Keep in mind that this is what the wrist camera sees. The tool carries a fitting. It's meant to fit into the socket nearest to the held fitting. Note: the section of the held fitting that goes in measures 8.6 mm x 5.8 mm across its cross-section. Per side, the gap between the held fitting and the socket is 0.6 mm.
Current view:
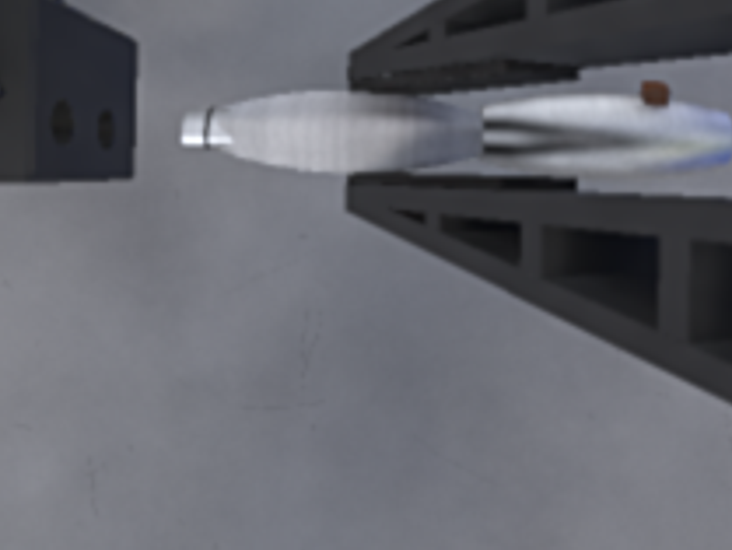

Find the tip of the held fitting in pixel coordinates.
(187, 127)
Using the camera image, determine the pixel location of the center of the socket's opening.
(63, 123)
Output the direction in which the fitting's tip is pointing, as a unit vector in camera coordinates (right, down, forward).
[-1.00, -0.02, 0.04]
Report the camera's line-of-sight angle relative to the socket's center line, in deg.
70
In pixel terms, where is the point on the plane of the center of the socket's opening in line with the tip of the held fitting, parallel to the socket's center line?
(67, 125)
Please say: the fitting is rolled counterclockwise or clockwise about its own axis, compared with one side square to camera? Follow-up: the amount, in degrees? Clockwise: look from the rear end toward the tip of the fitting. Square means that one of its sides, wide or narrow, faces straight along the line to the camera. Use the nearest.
Hard to tell from this view: somewhere between 1° clockwise and 28° counterclockwise. A closer look or another angle would help.
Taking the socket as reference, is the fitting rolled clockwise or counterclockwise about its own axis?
Counterclockwise
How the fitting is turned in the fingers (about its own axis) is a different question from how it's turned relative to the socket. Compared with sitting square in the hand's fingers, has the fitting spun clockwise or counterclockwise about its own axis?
Counterclockwise
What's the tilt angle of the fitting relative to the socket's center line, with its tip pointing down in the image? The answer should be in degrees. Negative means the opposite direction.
0
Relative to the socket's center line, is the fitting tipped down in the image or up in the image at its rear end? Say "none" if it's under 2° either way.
none
